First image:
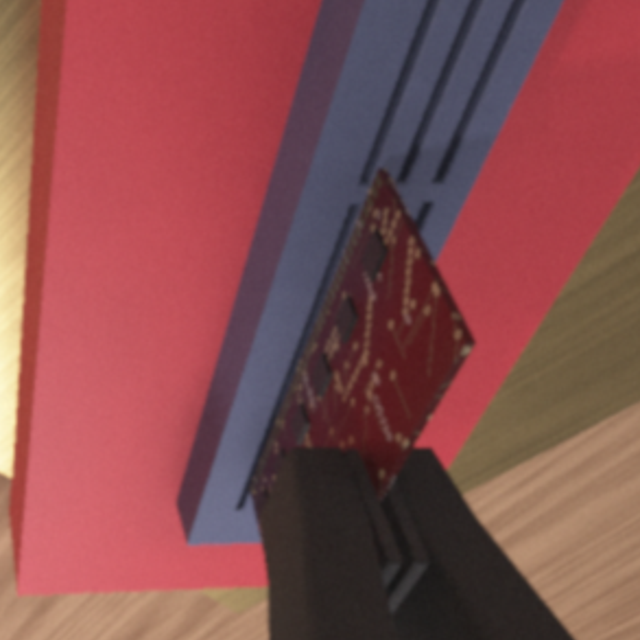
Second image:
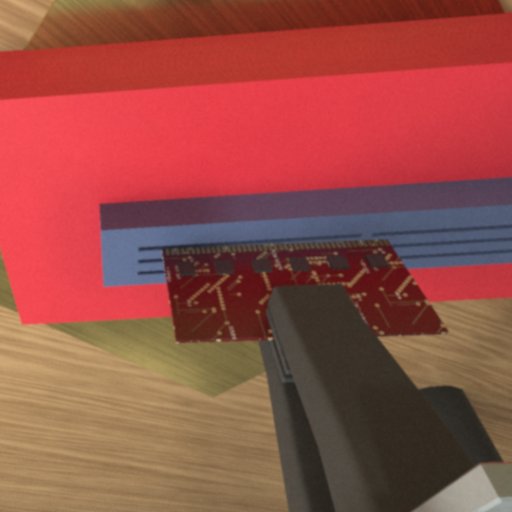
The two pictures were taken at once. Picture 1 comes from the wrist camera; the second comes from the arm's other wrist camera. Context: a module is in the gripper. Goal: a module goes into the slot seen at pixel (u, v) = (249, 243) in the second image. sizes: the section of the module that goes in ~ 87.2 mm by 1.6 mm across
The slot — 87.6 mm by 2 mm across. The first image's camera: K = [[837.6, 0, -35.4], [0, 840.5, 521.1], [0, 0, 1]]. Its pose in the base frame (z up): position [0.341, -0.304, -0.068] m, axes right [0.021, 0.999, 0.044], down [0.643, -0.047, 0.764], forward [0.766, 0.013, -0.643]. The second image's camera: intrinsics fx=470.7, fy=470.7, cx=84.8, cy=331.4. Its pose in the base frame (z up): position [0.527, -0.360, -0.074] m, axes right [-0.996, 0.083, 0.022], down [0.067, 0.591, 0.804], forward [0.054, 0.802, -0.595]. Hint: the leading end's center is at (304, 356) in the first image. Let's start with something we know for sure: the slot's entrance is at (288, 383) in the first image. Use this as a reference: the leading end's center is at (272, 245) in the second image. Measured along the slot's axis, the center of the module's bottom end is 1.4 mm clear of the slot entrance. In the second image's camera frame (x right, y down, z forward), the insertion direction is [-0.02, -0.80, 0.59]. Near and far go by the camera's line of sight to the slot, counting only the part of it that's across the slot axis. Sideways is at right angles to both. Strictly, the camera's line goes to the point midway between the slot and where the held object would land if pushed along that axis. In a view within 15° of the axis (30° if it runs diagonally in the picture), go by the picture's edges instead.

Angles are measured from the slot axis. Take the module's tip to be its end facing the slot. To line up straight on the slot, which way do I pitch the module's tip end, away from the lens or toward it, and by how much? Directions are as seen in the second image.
Toward the lens, 5.3°
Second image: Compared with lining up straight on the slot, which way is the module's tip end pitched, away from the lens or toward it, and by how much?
Away from the lens, 5.3°
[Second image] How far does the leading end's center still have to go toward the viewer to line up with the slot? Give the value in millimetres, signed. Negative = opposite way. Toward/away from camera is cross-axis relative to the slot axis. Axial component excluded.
4.5
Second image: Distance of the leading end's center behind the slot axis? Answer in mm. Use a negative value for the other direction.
4.5
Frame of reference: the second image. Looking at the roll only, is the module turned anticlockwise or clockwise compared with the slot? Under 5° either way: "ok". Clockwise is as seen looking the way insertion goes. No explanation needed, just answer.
ok
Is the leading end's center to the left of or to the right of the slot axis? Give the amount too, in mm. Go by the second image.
7.6 mm right
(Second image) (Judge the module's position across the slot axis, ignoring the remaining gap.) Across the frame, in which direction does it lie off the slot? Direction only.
right
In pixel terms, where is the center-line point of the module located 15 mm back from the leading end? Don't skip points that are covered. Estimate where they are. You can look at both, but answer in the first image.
(319, 404)
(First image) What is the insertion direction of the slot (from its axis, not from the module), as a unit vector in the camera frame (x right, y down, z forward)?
[-0.04, -0.76, 0.64]
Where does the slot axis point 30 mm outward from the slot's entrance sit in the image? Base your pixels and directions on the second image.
(268, 300)
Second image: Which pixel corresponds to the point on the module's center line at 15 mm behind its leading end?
(282, 270)
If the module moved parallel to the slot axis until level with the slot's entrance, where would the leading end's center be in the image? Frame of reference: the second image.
(271, 242)
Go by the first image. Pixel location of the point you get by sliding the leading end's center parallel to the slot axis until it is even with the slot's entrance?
(303, 352)
